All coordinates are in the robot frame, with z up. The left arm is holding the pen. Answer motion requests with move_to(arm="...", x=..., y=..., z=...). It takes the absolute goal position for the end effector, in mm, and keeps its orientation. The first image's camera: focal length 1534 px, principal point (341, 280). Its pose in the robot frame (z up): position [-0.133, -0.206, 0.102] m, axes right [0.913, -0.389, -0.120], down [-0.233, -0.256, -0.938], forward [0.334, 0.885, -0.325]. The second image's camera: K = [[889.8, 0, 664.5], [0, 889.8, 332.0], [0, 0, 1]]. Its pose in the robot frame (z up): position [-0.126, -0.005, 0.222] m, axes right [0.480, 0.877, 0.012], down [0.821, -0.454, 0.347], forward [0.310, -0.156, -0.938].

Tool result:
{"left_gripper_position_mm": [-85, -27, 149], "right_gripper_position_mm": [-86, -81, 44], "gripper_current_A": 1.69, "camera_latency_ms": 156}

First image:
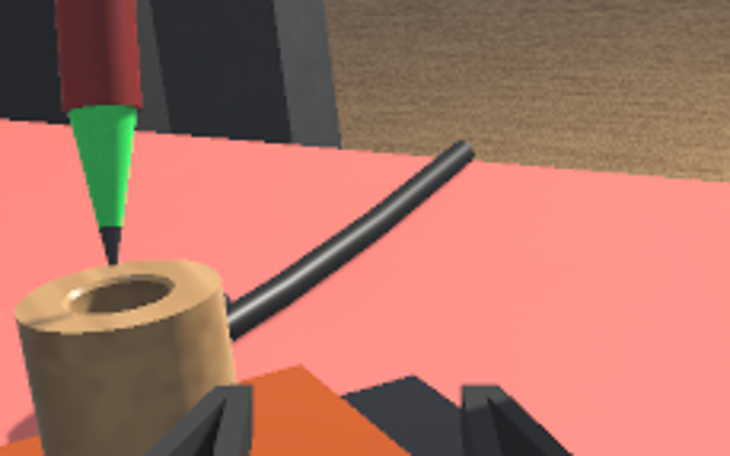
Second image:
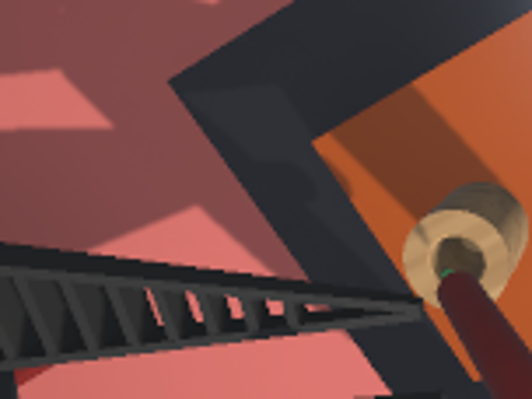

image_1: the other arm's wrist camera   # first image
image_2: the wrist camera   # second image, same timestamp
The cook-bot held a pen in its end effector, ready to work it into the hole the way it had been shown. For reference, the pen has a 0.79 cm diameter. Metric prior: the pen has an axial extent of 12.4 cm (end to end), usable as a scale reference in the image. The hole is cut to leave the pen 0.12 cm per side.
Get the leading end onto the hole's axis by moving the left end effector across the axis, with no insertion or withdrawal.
move_to(arm="left", x=-85, y=-25, z=149)
